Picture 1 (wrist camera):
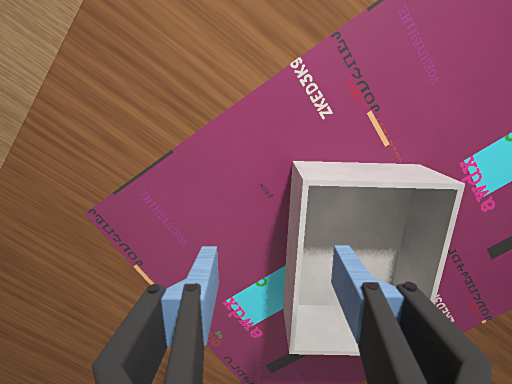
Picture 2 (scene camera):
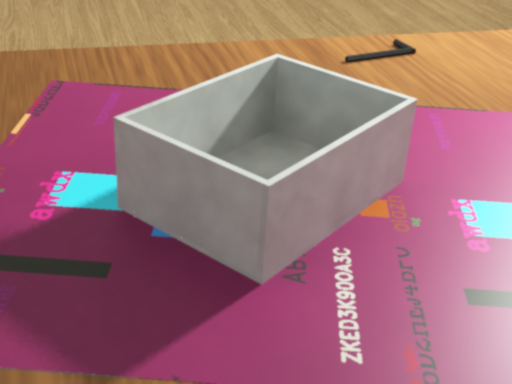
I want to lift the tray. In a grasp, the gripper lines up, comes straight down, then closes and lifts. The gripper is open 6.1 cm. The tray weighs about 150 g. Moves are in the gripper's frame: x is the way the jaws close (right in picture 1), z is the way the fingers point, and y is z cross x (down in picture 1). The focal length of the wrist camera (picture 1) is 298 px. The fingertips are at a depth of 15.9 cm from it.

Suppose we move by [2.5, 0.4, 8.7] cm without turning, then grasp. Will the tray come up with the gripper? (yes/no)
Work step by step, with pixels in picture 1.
Open fingertips: [261, 210] and [336, 210]
Their height above the table: 2.7 cm
Way in: clear.
The fingers overlap it by 3.2 cm from their tips.
Width at the pads: 0.4 cm
Once gripped, the pads press on it head-on.
Weight: about 150 g
Center of mass: [352, 252], 6.7 cm horizontally from the middle of where it's gripped
The pads can hold that.
Answer: yes
